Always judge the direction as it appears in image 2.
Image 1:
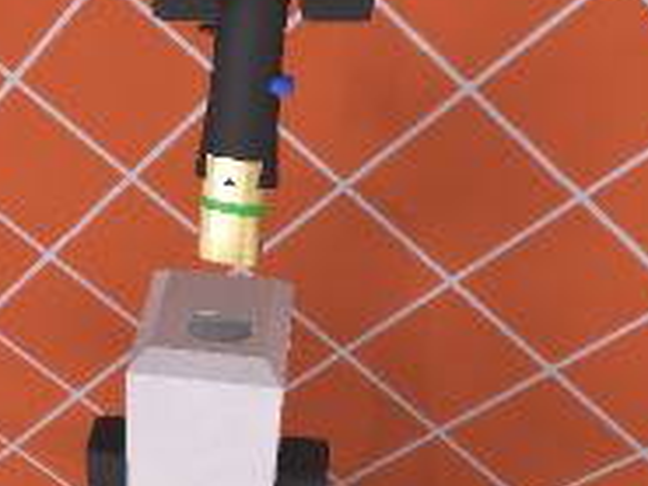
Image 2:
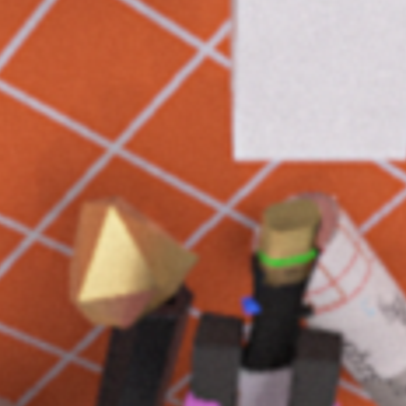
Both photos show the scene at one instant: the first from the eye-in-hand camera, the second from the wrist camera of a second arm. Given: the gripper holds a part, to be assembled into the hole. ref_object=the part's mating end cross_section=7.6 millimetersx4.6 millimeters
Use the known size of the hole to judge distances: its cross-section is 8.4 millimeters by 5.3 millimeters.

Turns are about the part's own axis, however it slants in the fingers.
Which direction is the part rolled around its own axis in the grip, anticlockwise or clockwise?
Anticlockwise

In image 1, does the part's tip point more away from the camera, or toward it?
Away

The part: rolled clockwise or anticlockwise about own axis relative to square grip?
Anticlockwise
